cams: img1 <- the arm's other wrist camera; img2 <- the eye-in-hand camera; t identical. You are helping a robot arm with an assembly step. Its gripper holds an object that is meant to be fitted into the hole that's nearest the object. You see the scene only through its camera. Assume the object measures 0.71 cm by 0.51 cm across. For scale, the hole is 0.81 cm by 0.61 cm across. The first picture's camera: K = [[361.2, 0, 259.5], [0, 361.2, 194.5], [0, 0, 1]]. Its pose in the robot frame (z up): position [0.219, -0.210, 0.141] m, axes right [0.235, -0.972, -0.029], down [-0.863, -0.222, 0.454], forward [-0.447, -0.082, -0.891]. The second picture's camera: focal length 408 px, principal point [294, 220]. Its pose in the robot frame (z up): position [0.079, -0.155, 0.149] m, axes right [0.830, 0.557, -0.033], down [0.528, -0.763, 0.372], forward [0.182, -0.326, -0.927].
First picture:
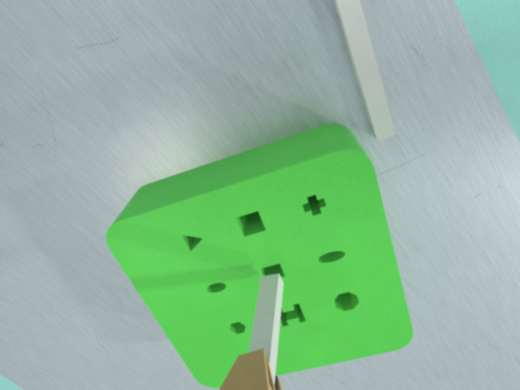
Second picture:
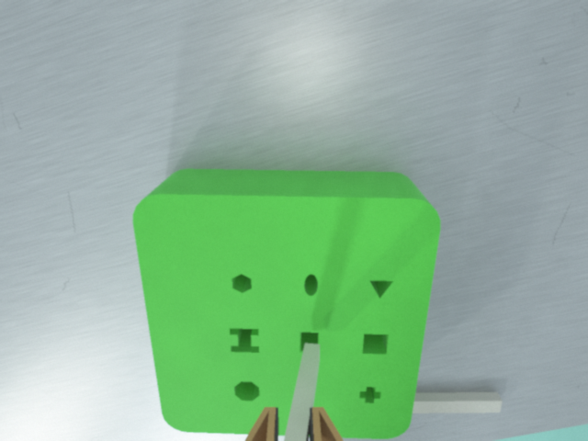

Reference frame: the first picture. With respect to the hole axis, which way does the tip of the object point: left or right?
right

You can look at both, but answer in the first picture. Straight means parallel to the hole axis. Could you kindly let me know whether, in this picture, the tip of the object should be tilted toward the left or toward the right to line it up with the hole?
The tip should be tilted toward the left.

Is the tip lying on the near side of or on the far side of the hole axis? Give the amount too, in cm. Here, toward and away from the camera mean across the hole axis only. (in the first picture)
near side, 0.10 cm

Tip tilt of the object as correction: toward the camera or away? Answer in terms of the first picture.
As correction, the tip should be tilted 9° away from the camera.
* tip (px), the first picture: [272, 278]
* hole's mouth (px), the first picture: [272, 272]
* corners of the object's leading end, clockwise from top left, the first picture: [262, 276], [278, 273], [281, 281], [266, 283]
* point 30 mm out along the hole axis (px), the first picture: [272, 335]
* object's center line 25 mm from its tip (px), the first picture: [264, 339]
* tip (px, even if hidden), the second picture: [312, 352]
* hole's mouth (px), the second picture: [309, 342]
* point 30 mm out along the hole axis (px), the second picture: [309, 410]
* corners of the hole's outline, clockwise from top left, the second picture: [301, 332], [318, 333], [317, 351], [300, 351]
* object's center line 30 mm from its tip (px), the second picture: [301, 412]
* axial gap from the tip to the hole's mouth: 0.46 cm
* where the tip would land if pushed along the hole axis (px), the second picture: [312, 343]
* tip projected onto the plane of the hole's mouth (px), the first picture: [272, 270]
